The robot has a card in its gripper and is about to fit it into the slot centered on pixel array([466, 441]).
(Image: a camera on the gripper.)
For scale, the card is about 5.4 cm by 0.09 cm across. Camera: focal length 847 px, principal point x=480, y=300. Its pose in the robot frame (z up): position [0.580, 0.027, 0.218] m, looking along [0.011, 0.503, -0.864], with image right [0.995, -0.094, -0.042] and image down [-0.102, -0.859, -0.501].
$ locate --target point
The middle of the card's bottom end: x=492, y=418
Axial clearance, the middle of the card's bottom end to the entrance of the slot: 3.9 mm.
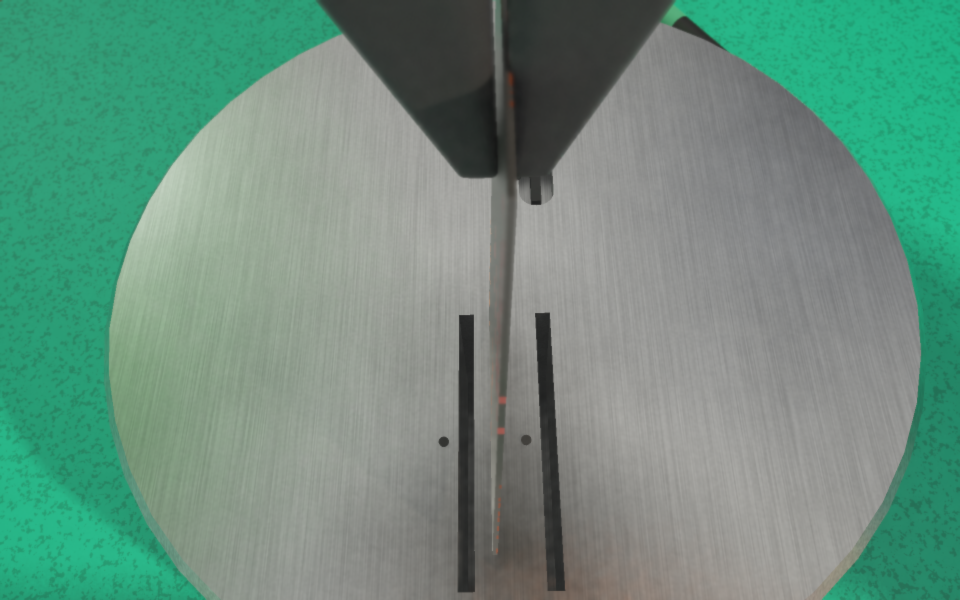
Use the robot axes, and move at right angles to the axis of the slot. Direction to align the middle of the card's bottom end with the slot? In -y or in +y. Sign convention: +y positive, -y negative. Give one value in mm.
-2.6
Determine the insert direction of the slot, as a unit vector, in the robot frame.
[0.00, 0.00, -1.00]
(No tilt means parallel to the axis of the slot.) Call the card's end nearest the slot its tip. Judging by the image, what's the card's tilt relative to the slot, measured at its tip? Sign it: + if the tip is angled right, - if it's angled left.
-4°
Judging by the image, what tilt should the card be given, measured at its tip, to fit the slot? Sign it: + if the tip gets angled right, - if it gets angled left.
4°
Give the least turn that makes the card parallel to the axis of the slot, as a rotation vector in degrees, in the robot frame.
[8, -3, 0]
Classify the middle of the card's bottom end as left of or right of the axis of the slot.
Right
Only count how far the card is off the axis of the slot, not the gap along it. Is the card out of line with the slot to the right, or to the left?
right
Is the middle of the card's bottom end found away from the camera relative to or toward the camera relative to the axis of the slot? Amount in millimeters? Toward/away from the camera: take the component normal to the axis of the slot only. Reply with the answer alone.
Away, 2.6 mm
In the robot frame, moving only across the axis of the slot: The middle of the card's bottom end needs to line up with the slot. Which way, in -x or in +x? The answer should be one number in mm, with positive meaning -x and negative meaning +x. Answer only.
+5.5
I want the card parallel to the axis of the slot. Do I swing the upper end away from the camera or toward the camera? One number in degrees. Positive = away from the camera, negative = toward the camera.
-8
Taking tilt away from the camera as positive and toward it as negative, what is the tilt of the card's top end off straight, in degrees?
+8°
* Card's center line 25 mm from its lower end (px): x=495, y=342
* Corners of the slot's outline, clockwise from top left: x=459, y=315, x=473, y=314, x=474, y=592, x=457, y=592
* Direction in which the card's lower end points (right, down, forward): [0.00, 0.62, 0.79]
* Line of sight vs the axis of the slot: 21°
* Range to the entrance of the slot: 16.6 cm
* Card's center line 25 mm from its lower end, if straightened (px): x=488, y=360
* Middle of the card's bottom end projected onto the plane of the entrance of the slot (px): x=493, y=425
